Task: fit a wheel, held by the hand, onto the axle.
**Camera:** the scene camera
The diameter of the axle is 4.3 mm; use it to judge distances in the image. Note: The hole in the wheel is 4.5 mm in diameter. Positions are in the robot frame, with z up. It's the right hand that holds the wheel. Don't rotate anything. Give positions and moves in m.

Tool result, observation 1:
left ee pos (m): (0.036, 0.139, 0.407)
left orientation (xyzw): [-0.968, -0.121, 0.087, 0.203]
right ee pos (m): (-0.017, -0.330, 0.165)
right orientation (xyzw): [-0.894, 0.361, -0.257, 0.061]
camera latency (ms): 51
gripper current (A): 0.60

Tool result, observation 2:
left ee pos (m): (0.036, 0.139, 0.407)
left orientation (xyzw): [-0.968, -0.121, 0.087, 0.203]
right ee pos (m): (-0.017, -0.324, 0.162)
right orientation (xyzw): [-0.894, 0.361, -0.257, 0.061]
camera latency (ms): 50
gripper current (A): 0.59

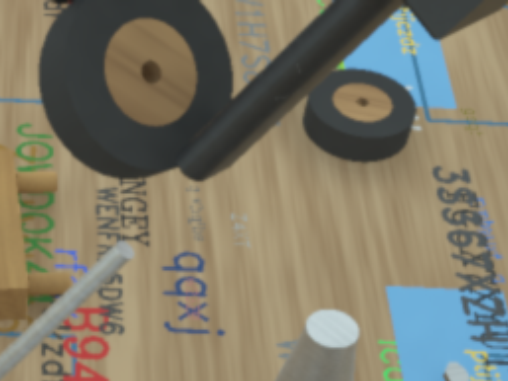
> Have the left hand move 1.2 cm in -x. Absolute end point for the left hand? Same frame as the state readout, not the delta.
(0.024, 0.139, 0.407)
